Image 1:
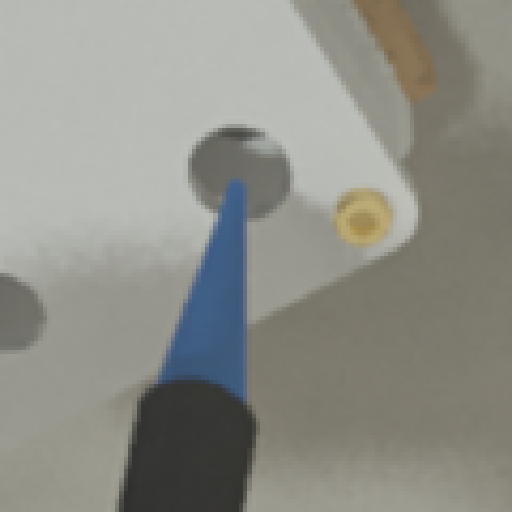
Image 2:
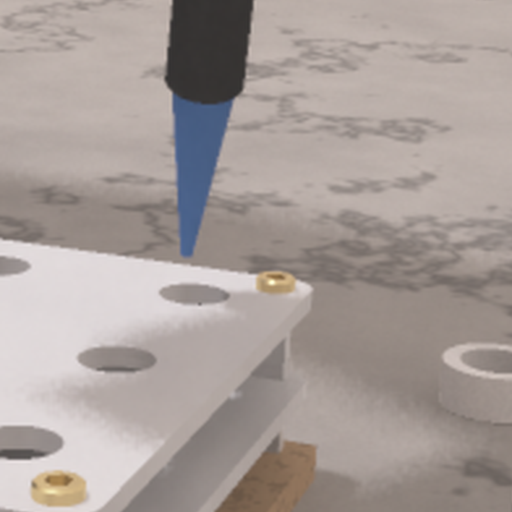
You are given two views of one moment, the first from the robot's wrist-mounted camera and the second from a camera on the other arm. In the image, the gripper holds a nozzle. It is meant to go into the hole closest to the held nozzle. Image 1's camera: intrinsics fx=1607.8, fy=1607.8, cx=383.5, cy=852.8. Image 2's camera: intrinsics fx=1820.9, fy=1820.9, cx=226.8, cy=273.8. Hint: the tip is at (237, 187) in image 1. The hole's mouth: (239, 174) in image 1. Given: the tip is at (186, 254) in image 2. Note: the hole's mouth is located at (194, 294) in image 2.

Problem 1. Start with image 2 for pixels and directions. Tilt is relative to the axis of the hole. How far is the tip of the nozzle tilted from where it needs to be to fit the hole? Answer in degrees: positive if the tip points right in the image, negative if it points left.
-3°
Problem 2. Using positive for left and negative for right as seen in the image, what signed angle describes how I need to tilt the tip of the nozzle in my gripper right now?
-3°
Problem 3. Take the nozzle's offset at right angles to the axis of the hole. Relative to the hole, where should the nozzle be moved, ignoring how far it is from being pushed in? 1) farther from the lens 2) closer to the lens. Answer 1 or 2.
2
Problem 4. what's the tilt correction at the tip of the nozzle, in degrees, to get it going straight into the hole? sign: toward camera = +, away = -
+14°
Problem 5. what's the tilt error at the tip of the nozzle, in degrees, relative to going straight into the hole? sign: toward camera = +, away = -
-14°
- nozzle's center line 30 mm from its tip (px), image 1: (194, 434)
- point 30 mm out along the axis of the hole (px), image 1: (230, 364)
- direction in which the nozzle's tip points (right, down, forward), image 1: [0.10, -0.92, 0.38]
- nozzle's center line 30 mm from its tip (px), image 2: (205, 72)
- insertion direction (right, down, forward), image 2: [-0.05, 0.96, 0.29]
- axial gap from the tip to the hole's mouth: 5.7 mm
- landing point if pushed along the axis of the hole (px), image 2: (184, 290)
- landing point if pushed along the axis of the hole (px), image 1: (239, 154)
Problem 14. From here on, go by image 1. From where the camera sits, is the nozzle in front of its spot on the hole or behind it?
in front
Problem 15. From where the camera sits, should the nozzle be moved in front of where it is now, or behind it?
behind
